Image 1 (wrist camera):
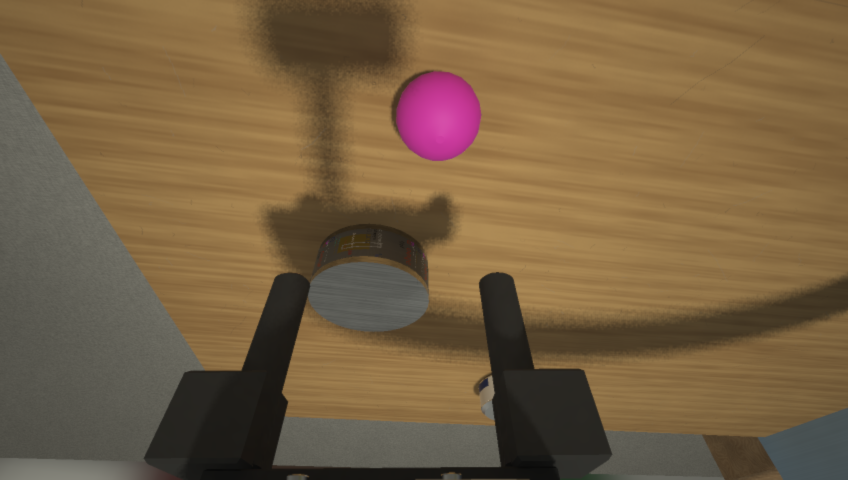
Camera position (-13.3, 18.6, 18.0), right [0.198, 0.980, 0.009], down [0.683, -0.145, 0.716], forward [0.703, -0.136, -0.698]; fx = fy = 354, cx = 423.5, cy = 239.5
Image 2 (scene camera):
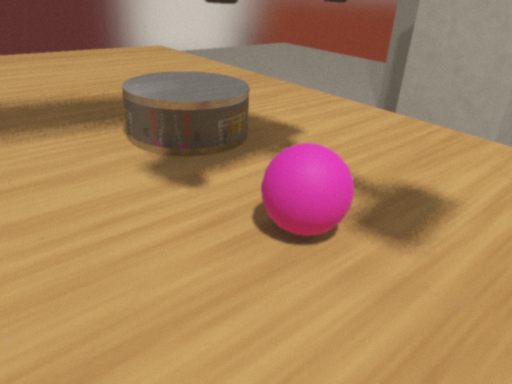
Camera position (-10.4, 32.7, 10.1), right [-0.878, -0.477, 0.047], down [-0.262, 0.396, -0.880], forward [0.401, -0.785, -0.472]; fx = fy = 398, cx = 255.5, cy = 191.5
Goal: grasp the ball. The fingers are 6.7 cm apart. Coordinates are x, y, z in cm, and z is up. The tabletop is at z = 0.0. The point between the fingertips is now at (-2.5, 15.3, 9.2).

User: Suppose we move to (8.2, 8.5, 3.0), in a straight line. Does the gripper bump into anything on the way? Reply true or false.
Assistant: true

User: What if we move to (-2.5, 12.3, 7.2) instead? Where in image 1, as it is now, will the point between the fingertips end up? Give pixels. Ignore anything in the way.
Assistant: (333, 253)

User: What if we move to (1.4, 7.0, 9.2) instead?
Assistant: (256, 347)
